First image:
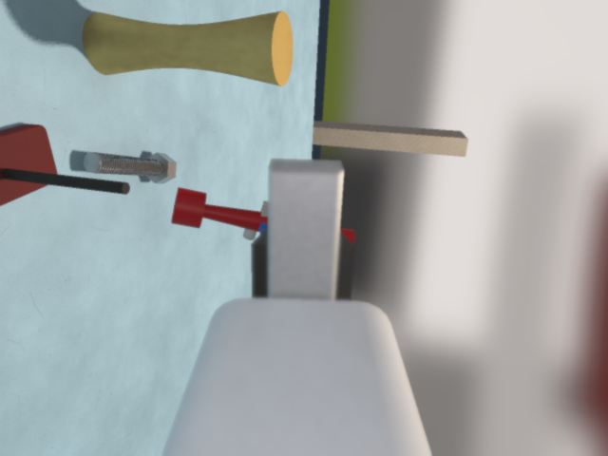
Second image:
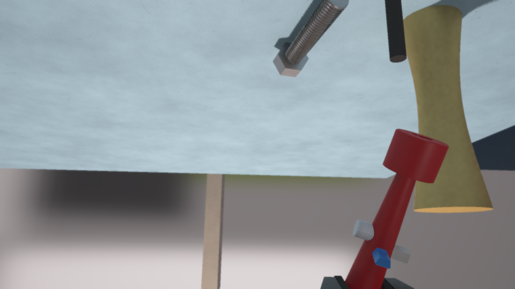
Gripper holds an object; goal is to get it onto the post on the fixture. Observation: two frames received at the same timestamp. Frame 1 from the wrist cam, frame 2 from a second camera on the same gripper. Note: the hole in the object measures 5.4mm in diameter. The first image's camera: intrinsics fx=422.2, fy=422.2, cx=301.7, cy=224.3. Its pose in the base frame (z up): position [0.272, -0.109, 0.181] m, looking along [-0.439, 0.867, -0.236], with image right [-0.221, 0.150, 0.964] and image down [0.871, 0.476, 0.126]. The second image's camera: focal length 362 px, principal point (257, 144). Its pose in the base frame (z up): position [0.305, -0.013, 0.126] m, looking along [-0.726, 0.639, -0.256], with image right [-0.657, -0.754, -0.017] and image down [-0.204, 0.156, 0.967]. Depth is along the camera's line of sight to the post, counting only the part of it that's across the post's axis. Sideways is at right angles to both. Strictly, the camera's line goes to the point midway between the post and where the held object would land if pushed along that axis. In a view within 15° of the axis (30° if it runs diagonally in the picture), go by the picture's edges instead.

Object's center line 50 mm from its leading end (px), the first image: (300, 229)
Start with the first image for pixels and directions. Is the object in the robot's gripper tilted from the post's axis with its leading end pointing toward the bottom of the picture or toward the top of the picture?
Up
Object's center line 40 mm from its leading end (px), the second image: (370, 265)
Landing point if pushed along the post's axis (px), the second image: (412, 40)
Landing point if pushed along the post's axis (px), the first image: (107, 196)
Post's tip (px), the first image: (126, 188)
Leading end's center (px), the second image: (422, 136)
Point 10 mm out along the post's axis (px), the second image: (400, 88)
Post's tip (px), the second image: (398, 58)
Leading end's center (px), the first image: (174, 205)
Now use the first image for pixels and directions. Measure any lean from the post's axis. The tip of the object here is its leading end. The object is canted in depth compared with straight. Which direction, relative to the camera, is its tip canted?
Toward the camera
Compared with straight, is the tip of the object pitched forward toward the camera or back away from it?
The tip is pitched forward toward the camera.
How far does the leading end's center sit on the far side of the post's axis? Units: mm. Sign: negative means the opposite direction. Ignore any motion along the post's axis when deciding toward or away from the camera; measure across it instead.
-10.3
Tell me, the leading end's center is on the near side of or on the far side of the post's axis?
Near side
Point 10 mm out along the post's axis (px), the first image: (147, 191)
